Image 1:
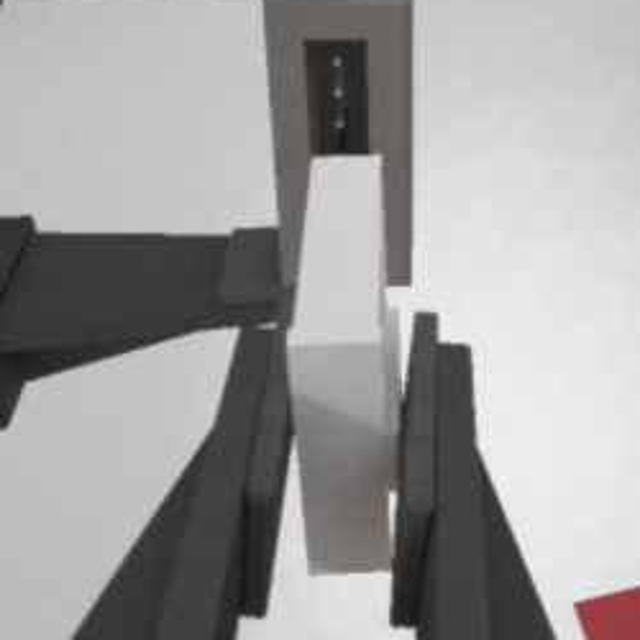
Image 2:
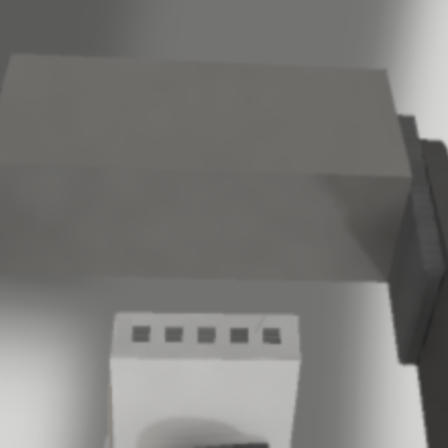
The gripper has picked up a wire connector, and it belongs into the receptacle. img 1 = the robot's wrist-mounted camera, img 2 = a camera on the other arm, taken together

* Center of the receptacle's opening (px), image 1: (338, 130)
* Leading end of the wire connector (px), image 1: (352, 254)
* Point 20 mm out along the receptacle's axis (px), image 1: (326, 229)
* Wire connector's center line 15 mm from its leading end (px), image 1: (348, 349)
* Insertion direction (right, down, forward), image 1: [-0.03, -0.52, 0.85]
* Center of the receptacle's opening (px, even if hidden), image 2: (223, 225)
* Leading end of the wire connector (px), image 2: (206, 334)
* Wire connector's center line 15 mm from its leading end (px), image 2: (204, 401)
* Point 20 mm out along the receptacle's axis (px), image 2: (213, 337)
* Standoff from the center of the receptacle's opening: 23.4 mm
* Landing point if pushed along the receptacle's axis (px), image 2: (218, 205)
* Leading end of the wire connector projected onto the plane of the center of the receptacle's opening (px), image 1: (363, 135)
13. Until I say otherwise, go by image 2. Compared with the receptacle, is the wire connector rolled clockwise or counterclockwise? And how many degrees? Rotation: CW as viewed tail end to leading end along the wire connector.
Counterclockwise, 1 degree
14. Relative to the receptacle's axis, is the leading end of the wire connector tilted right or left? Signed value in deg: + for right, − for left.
-2
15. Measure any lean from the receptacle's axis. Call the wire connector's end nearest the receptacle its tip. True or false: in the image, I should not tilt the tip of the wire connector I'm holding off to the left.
True
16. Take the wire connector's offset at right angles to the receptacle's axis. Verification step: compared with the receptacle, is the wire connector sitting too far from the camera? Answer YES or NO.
YES
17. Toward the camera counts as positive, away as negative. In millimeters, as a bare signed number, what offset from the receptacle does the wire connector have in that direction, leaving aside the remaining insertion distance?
-2.9
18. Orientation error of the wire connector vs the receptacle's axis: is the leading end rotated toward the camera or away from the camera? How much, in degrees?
Toward, 2 degrees
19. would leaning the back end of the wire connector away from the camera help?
no
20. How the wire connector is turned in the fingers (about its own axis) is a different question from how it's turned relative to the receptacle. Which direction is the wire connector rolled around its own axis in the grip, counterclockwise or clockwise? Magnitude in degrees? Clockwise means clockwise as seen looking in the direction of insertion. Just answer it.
Counterclockwise, 7 degrees
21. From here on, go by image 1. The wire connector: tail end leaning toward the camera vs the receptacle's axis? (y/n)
Yes
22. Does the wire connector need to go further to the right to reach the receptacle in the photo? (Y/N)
N
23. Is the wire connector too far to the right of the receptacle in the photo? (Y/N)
Y
